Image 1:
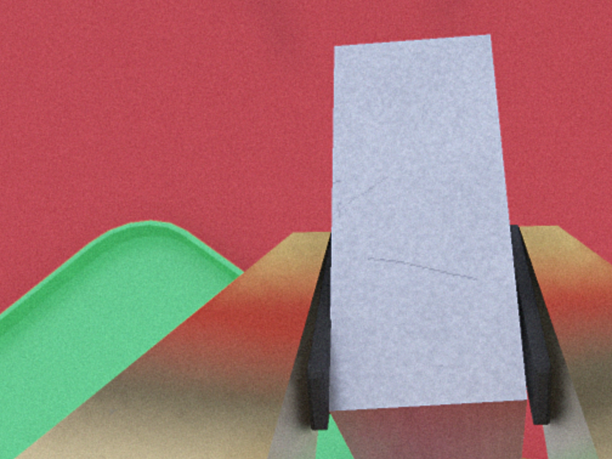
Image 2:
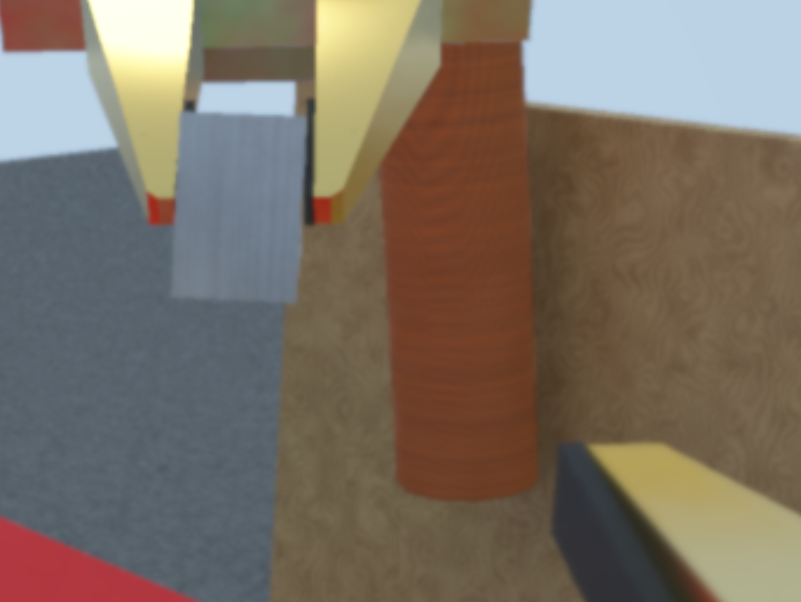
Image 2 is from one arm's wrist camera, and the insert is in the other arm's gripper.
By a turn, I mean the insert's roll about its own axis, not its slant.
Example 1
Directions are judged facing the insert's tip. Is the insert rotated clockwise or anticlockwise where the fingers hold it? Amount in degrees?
3° clockwise
